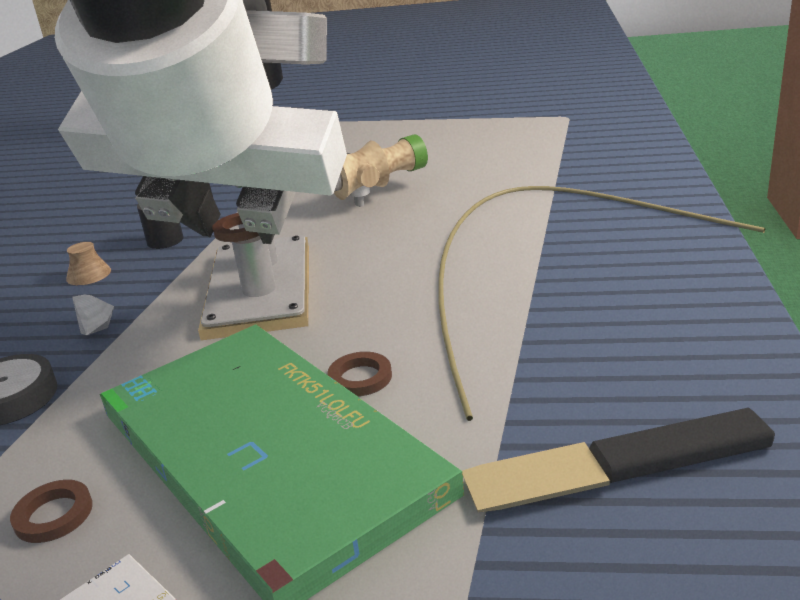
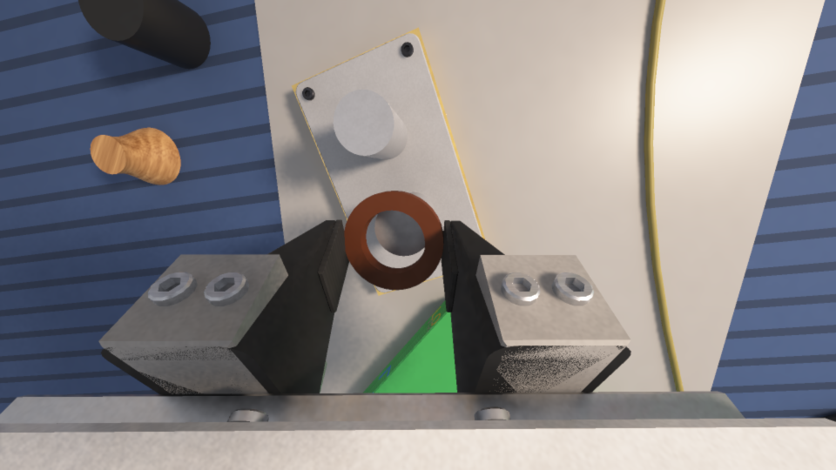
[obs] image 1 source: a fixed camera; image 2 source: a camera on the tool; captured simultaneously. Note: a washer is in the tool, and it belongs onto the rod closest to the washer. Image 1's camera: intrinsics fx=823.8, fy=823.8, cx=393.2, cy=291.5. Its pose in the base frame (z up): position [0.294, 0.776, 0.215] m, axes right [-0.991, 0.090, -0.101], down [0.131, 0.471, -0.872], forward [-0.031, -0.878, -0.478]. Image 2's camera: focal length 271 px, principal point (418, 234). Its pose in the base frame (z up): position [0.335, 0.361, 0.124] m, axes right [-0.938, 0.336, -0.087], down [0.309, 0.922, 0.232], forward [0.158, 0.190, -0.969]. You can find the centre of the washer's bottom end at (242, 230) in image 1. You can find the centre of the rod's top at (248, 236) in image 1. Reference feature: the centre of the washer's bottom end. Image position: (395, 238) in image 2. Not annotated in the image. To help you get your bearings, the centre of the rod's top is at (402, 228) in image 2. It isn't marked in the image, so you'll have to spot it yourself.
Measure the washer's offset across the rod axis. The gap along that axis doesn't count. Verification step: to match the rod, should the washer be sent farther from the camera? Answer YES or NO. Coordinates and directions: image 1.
YES
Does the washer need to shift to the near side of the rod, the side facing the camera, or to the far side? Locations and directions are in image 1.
far
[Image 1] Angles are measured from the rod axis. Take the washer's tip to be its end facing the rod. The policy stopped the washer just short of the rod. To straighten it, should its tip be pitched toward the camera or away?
Its tip should be pitched away from the camera.
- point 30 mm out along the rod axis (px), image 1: (237, 183)
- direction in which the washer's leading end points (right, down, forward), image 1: [0.13, 0.88, 0.45]
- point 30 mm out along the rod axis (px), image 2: (382, 258)
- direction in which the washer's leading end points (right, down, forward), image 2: [0.12, -0.21, 0.97]
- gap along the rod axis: 4.3 mm
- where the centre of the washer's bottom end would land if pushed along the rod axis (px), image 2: (398, 235)
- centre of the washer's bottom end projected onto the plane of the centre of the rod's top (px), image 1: (243, 238)
